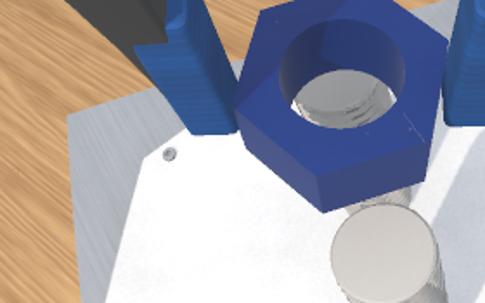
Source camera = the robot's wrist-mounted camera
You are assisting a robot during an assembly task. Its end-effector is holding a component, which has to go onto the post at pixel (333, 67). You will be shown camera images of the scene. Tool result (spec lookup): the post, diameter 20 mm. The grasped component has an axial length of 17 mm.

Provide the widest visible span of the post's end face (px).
90
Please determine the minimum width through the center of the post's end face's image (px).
75
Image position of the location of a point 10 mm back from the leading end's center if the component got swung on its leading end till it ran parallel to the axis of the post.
(334, 91)
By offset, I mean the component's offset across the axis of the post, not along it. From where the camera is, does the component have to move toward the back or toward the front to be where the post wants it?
back
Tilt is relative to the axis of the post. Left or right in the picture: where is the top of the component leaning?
Right
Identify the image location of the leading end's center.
(345, 118)
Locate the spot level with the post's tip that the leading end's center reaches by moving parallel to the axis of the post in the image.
(353, 141)
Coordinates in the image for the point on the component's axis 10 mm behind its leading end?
(343, 92)
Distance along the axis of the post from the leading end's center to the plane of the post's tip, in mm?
9.2 mm
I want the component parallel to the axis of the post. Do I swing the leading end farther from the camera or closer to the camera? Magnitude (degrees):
4° closer
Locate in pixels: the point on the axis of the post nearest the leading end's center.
(324, 42)
